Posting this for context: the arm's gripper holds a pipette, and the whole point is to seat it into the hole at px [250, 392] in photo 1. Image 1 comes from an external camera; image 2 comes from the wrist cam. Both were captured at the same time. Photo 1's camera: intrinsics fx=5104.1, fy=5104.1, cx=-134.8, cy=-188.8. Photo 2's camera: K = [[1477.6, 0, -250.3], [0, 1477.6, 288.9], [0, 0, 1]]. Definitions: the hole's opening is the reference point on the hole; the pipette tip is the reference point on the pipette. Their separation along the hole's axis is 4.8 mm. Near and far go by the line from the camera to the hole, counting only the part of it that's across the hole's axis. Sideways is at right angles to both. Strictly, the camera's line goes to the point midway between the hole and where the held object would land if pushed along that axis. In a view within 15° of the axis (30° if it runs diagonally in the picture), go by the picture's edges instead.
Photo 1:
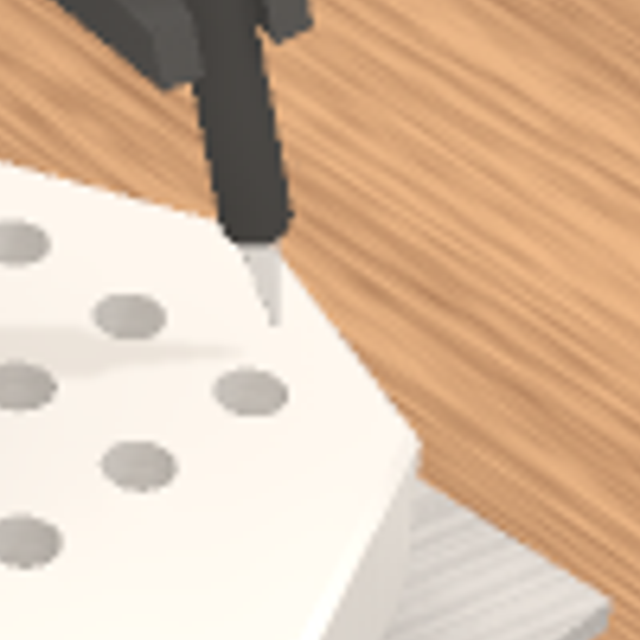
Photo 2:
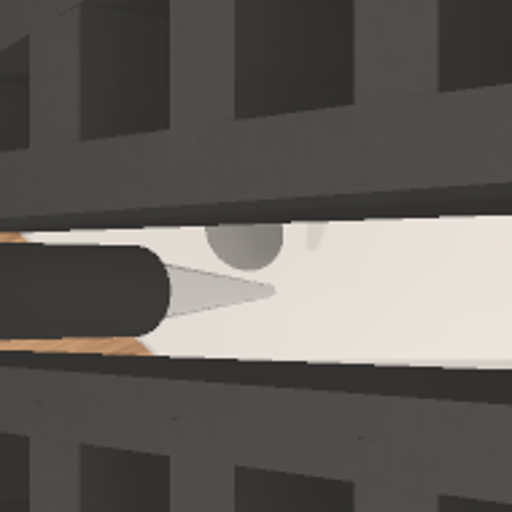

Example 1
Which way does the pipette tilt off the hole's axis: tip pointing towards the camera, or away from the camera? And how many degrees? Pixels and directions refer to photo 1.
away, 15 deg
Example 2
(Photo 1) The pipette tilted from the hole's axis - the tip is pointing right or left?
right
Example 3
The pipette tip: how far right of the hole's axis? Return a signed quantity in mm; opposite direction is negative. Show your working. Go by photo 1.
Tip at [276, 323], hole at [250, 392]
Gap along the axis ≈ 4.8 mm
Pushed straight in, it lands at [273, 358]
Its miss has a component of 19.4 px right
Scale that way ≈ 9.23 px/mm
Offset = 19.4 / 9.23 = 2.1 mm
So: 2.1
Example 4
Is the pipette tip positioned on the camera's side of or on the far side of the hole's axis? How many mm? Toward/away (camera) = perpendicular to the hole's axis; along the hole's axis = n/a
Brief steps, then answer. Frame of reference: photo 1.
Photo 1: tip at [276, 323], hole at [250, 392]
Photo 2: tip at [270, 290], hole at [243, 230]
Let g be the gap along the axis, d the offset away from photo 1's camera, and s the offset to the right in photo 1
s ≈ 2.1 mm
In photo 1 it looks 7.7 mm out along the axis: 0.77 g + 0.63 d = 7.7
In photo 2 it looks 0.5 mm out along the axis: 0.53 g - 0.55 d + 0.65 s = 0.5
Solving: g = 4.9 mm, d = 6.3 mm
So: far side, 6.3 mm
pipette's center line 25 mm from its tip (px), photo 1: [248, 180]
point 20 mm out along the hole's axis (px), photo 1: [263, 246]
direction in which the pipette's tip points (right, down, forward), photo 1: [0.17, 0.68, 0.72]
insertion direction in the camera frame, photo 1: [-0.03, 0.84, 0.55]
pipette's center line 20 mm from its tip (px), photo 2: [123, 291]
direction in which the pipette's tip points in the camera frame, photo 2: [0.83, 0.00, 0.56]
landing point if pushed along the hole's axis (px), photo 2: [294, 277]
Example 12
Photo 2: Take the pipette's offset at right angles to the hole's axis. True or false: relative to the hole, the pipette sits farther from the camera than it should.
False
